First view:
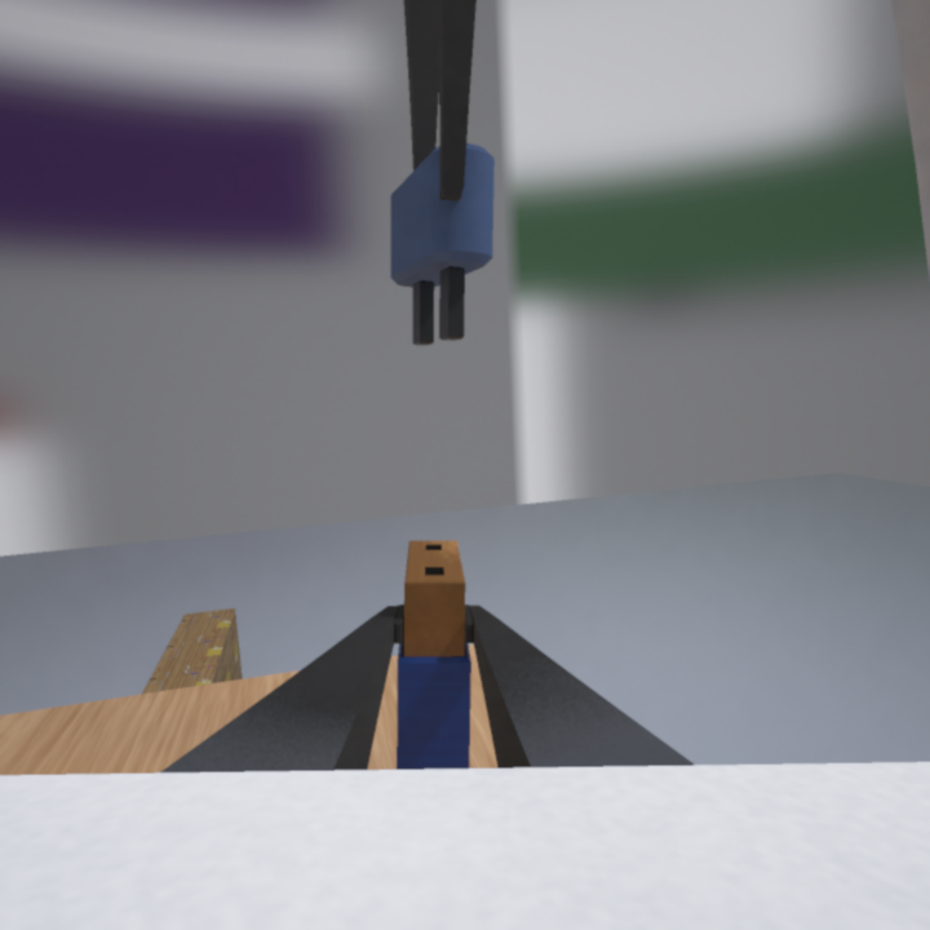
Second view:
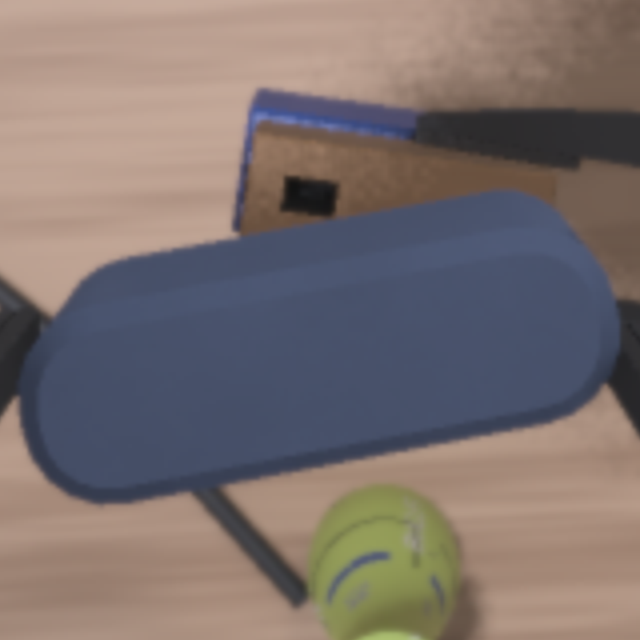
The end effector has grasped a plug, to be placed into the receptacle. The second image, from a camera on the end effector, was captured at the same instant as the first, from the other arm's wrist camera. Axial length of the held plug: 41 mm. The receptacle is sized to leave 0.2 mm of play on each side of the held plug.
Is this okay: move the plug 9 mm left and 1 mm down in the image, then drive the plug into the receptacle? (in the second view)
No. That move goes the wrong way. Twist the plug 18° clockwise, as seen from its tail end. Move the plug 9 mm right and 1 mm down in the image. Then guide it straight in.
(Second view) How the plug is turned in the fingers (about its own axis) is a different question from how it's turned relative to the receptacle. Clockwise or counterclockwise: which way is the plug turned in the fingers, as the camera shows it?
counterclockwise
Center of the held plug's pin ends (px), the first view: (436, 342)
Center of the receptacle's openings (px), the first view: (434, 558)
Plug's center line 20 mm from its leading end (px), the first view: (437, 261)
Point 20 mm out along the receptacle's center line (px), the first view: (434, 479)
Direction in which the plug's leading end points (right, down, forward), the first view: [-0.02, 0.99, 0.12]
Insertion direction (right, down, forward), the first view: [-0.02, 0.99, 0.12]
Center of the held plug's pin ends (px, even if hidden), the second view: (323, 274)
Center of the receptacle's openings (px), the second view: (398, 209)
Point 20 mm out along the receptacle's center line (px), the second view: (404, 234)
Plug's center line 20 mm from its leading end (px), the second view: (322, 314)
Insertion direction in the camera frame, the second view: [-0.05, 0.05, 1.00]
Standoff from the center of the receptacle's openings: 54 mm
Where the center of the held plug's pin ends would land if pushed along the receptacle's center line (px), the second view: (326, 197)
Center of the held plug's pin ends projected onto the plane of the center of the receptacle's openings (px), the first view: (434, 549)
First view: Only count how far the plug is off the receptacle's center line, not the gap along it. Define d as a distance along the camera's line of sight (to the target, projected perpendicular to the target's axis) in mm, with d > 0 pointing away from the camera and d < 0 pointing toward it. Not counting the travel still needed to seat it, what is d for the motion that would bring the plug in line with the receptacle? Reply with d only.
-9
